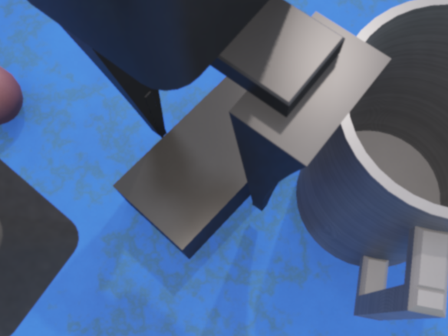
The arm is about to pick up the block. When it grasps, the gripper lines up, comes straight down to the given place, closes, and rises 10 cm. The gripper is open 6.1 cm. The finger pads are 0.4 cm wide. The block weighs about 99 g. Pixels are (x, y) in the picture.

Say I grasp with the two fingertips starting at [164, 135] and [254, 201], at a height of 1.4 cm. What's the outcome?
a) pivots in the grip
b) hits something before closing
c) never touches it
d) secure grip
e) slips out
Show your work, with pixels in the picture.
Way in: clear.
The fingers overlap it by 1.3 cm from their tips.
Width at the pads: 4.7 cm
Once gripped, the pads press on it about 5° from head-on.
Weight: about 99 g
Center of mass: [209, 167], 0.1 cm horizontally from the middle of where it's gripped
The pads can hold that.
Answer: d
